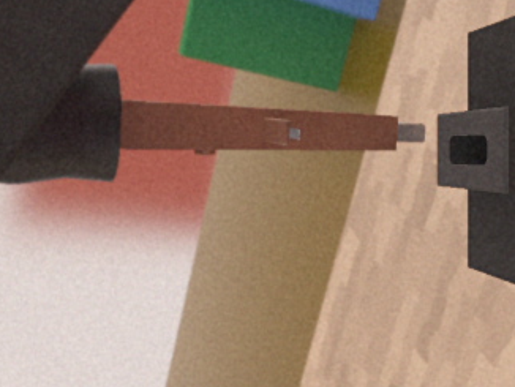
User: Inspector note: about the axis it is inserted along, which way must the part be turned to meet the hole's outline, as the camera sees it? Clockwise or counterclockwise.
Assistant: counterclockwise
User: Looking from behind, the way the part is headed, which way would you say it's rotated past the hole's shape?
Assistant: Clockwise.
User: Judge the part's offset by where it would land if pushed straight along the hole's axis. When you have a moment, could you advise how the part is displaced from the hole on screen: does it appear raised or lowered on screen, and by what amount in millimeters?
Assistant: Raised, 2.3 mm
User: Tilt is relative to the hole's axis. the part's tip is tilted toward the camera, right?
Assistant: no
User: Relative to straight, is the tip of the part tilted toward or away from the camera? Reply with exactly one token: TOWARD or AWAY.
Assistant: AWAY
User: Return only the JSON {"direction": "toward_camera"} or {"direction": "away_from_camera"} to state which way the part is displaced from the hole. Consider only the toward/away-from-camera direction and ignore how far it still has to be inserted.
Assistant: {"direction": "away_from_camera"}
